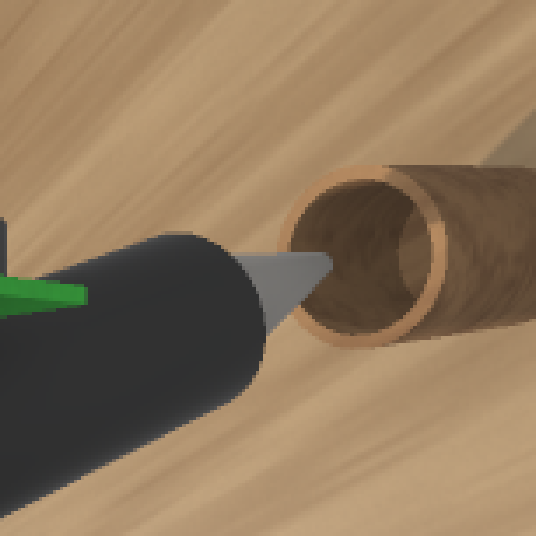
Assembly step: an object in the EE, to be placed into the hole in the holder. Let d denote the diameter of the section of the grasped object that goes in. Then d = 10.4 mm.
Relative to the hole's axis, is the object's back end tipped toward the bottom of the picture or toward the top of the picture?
down

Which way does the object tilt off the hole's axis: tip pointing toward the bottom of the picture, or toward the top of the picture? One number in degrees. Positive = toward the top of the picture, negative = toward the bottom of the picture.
+10.7

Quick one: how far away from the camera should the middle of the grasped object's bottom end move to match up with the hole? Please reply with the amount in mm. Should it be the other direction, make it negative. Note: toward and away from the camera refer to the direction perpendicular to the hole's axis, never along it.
-3.0

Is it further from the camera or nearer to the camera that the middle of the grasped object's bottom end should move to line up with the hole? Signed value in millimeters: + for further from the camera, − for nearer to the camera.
-3.0
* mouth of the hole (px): (356, 258)
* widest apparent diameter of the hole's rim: 157 px
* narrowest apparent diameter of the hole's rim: 143 px
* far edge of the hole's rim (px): (287, 263)
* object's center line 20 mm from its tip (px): (185, 322)
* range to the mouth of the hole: 10.9 cm

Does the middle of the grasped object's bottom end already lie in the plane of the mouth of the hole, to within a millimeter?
yes
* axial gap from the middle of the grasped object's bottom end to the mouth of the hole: 0.3 mm
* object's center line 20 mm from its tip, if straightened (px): (176, 275)
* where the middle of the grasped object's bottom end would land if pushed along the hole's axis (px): (324, 263)
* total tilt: 10.8°
